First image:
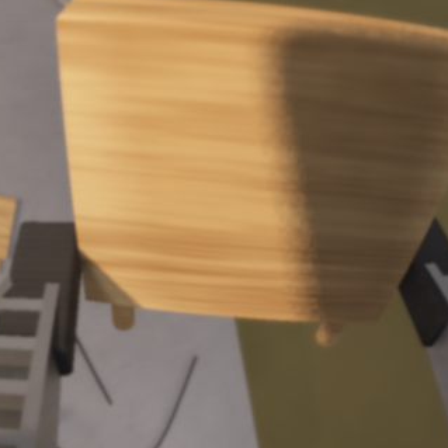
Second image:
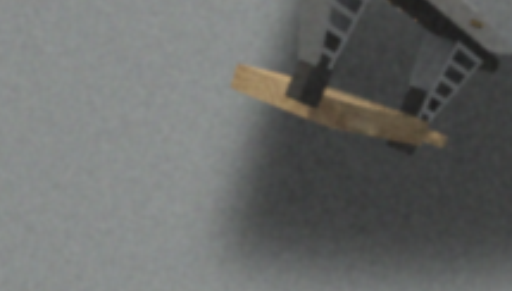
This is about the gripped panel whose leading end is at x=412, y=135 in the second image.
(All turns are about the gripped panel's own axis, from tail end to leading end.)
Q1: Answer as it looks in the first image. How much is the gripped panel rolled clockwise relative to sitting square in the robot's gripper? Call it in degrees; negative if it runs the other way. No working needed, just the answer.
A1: 9
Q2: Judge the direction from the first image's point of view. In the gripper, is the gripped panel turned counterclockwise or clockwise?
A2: clockwise
